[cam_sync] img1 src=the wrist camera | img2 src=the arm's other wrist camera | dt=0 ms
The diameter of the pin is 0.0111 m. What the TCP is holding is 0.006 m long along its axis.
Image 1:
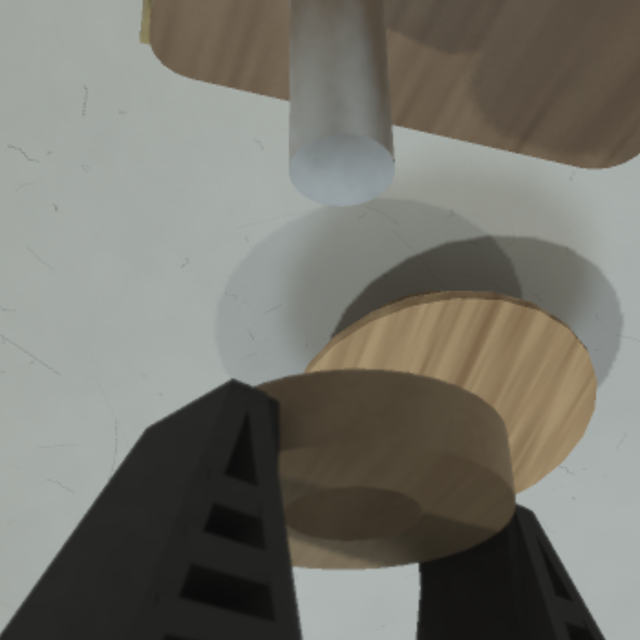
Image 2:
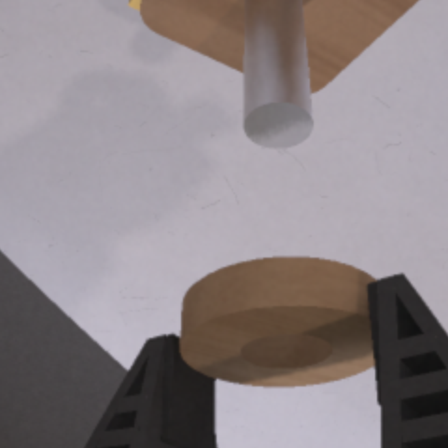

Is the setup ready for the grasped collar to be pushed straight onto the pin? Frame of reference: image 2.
Yes. It's lined up and straight, so slide it straight on.
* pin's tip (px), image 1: (341, 171)
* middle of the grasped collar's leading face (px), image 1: (350, 446)
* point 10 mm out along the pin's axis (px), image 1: (344, 247)
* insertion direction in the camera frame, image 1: [-0.01, -0.85, 0.53]
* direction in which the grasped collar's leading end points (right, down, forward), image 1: [-0.01, -0.85, 0.53]
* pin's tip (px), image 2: (278, 126)
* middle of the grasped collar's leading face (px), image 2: (284, 307)
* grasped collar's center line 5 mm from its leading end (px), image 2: (286, 342)
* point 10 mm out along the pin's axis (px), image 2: (280, 176)
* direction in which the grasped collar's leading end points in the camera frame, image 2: [-0.01, -0.85, 0.53]
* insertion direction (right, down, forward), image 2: [-0.01, -0.85, 0.53]
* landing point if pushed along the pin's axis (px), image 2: (278, 126)
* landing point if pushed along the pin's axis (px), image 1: (342, 171)
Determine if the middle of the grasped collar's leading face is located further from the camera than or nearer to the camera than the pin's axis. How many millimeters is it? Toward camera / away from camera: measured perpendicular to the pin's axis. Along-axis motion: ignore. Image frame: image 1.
0 mm
